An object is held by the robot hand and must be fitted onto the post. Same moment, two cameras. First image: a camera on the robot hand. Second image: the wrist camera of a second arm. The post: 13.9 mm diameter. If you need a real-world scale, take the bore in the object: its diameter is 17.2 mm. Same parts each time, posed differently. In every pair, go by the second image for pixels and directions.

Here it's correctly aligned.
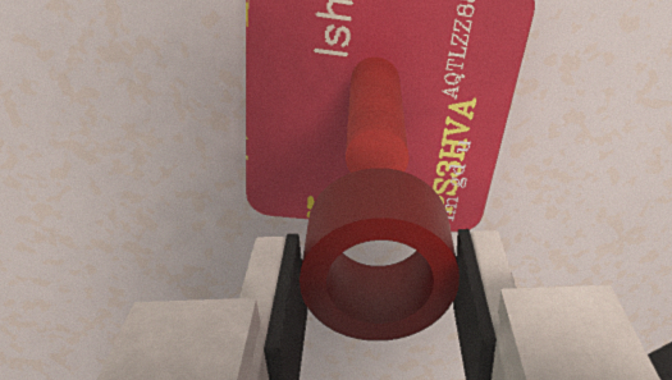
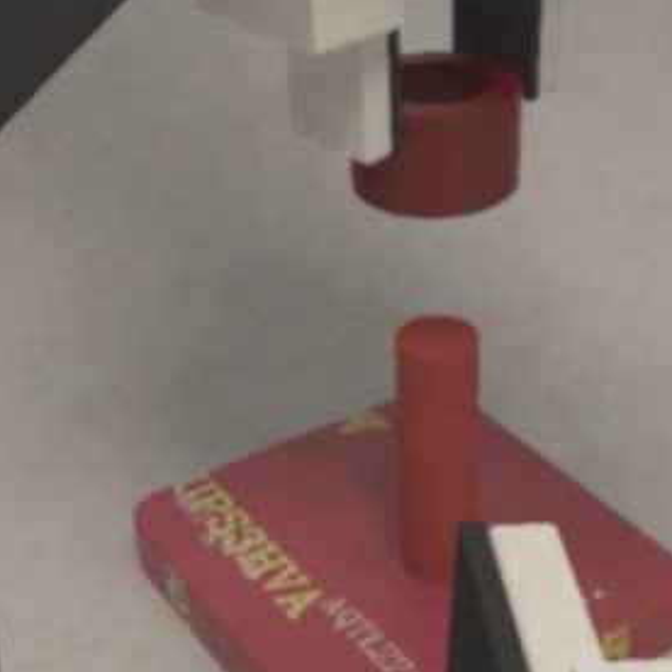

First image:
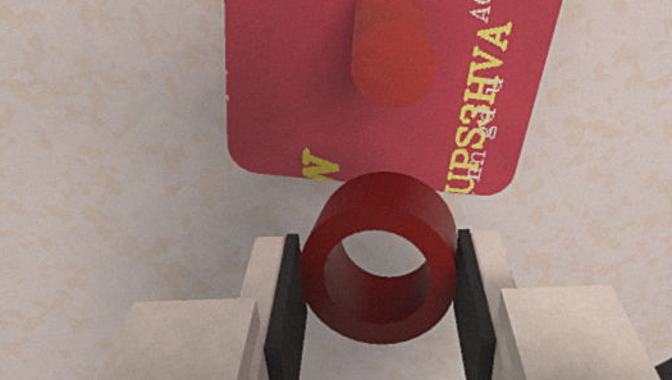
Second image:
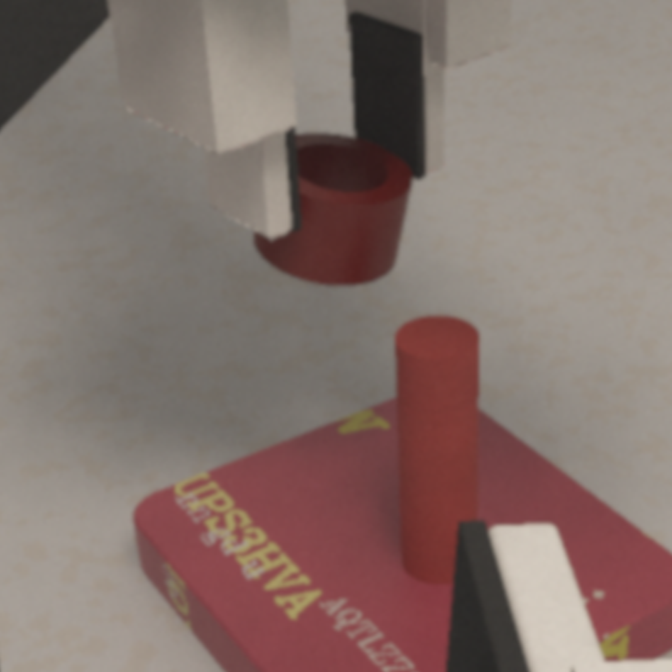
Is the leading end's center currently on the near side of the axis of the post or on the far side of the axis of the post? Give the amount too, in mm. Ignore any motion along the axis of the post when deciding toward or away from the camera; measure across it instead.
24 mm to the far side
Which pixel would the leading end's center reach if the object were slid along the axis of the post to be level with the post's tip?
(326, 270)

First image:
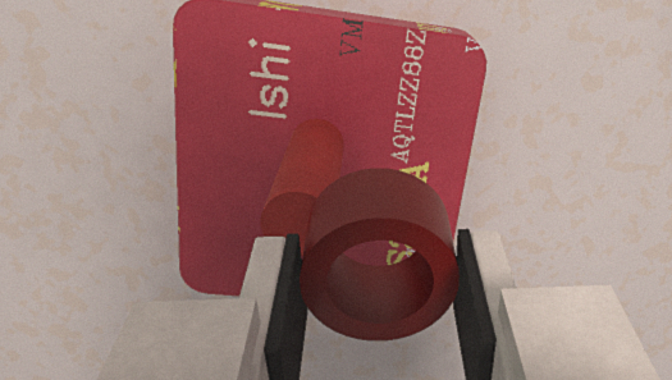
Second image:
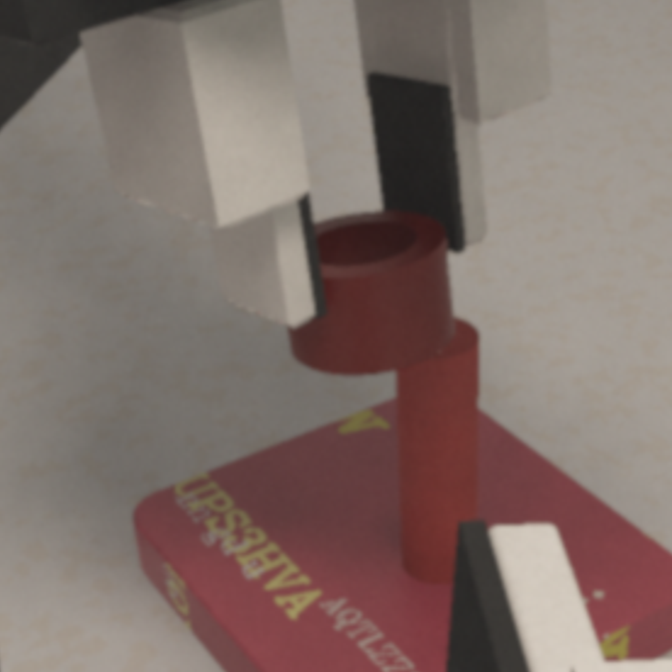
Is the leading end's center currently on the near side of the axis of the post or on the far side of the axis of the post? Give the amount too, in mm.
12 mm to the near side
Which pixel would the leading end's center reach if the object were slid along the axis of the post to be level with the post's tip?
(374, 378)
